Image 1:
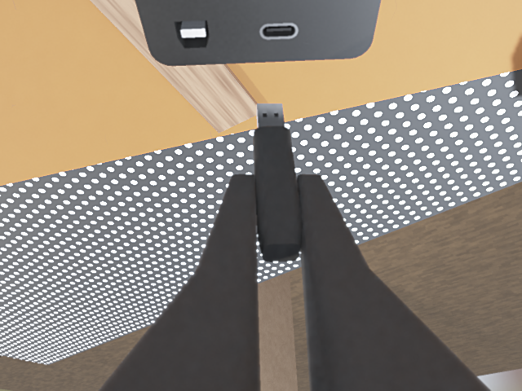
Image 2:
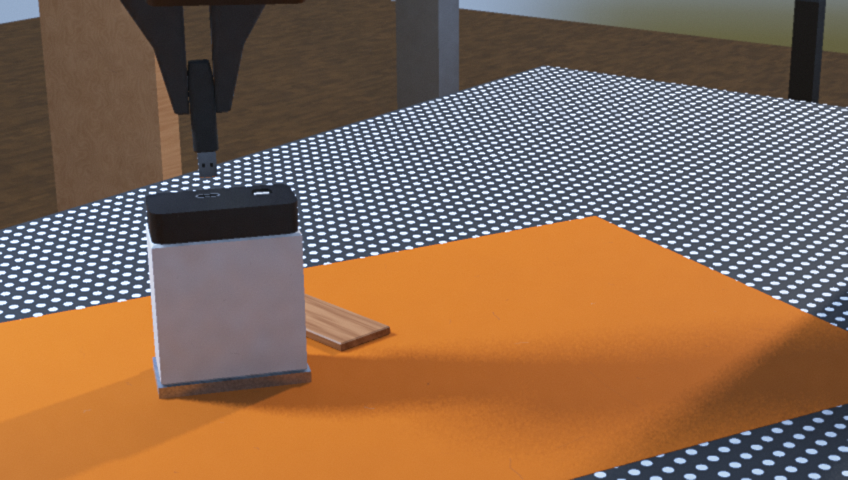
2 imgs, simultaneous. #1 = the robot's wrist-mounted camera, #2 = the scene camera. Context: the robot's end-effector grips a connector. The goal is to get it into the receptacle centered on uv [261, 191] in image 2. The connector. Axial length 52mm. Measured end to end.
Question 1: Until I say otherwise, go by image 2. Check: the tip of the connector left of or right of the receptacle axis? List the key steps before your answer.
Tip at (208, 175), receptacle at (261, 191)
Gap along the axis ≈ 1.4 mm
Pushed straight in, it lands at (208, 178)
Its miss has a component of 52.3 px left
Scale that way ≈ 2.29 px/mm
Offset = 52.3 / 2.29 = 22.8 mm
So: left

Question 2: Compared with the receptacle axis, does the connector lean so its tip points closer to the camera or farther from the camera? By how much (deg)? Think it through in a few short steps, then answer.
If it were straight, the connector would be seen about 74° from end-on
It's seen about 74° from end-on
Its back end leans 74 - 74 = 0°
So: 0°

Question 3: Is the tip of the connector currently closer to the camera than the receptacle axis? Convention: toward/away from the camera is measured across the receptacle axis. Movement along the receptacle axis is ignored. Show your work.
Image 2: tip at (208, 175), receptacle at (261, 191)
Image 1: tip at (268, 111), receptacle at (193, 34)
Let g be the gap along the axis, d the offset away from image 2's camera, and s the offset to the right in image 2
s ≈ -22.8 mm
In image 2 it looks 8.2 mm out along the axis: 0.96 g + 0.28 d + 0.01 s = 8.2
In image 1 it looks 17.9 mm out along the axis: 0.53 g + 0.83 d + 0.15 s = 17.9
Solving: g = 1.6 mm, d = 24.7 mm
So: no

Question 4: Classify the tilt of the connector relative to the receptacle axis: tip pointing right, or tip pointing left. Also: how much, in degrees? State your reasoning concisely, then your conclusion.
Tip at (208, 175)
50 mm back along its center line: (198, 65)
If it were straight, that would be at (201, 64)
The difference has a component of 2.7 px left
At about 2.32 px/mm, that's 2.7 / 2.32 = 1.2 mm
Its back end leans asin(1.2 / 50) = 1° that way, so its tip points right
So: 1° right

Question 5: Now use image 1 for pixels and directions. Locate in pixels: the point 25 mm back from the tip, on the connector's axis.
(274, 170)

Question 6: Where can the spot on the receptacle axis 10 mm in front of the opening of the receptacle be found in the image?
(190, 56)

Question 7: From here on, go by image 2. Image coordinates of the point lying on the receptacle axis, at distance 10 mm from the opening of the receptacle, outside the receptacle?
(260, 169)

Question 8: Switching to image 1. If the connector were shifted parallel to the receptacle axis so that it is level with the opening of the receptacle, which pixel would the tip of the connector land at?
(268, 108)
